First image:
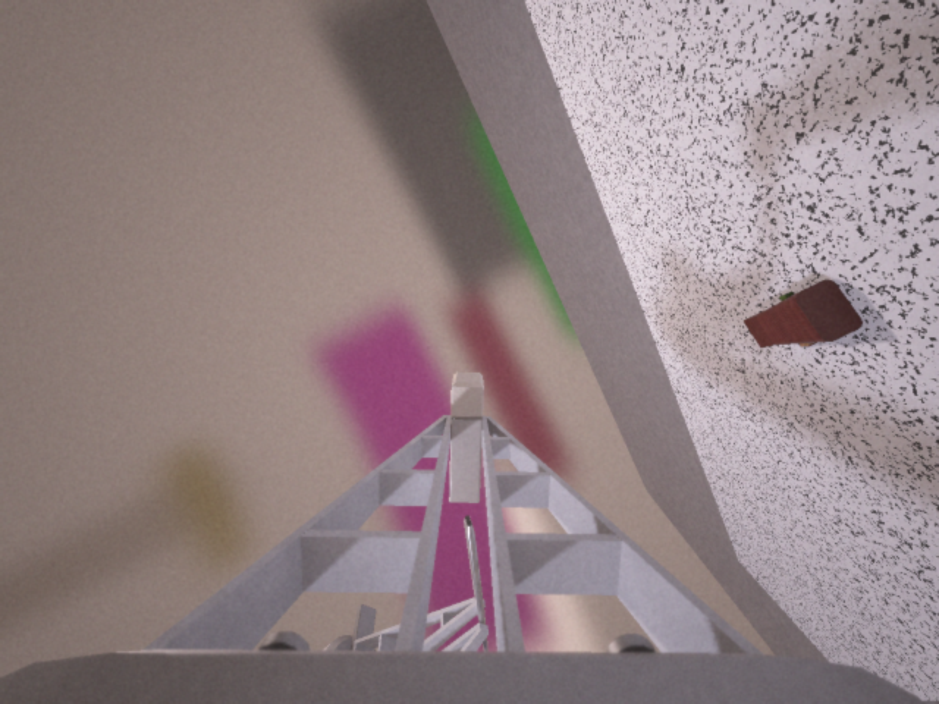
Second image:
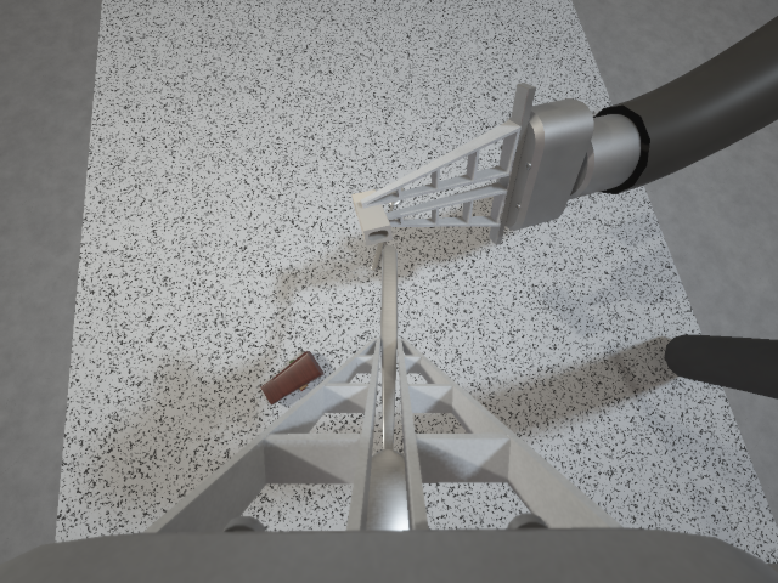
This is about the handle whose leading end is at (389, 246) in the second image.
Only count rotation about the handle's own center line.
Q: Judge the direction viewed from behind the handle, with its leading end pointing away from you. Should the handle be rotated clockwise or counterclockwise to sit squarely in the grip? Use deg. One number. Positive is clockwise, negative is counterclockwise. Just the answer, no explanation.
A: -8
